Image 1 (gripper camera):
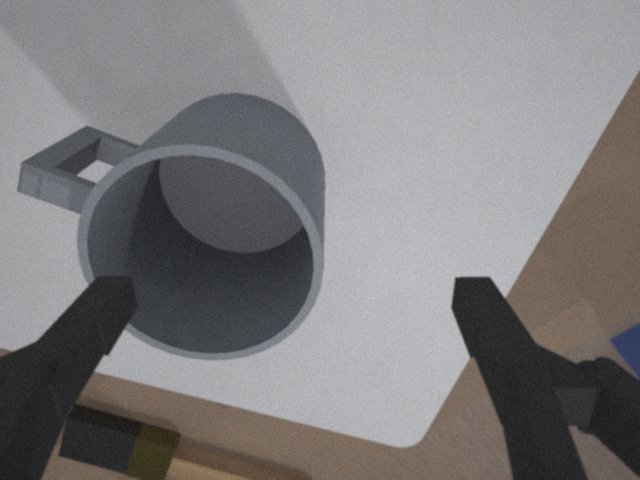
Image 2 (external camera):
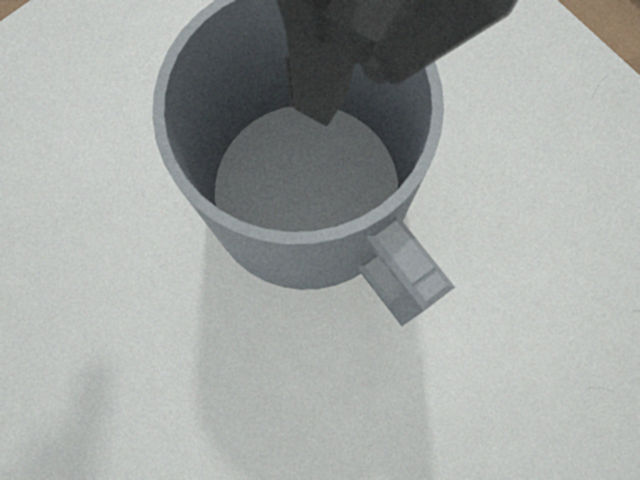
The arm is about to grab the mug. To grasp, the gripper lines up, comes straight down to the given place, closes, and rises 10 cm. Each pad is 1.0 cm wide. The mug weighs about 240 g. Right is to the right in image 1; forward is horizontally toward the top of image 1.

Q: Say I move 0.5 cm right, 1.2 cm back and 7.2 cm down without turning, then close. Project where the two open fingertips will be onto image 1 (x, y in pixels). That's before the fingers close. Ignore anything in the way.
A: (211, 223) and (424, 224)

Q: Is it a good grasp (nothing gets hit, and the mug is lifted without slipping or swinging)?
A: Yes.

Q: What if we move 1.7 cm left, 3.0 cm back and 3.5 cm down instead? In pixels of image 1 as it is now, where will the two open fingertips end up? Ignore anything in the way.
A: (134, 308) and (374, 308)

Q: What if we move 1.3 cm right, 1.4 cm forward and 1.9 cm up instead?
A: (152, 283) and (534, 284)

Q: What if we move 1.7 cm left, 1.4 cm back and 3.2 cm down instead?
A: (123, 276) and (377, 276)

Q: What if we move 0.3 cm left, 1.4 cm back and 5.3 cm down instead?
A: (180, 249) and (410, 249)

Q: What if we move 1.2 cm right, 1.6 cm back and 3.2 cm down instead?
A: (207, 281) and (461, 281)

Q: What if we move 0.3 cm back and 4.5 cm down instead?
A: (178, 233) and (424, 233)

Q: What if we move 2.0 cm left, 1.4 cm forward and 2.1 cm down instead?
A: (84, 214) and (375, 214)
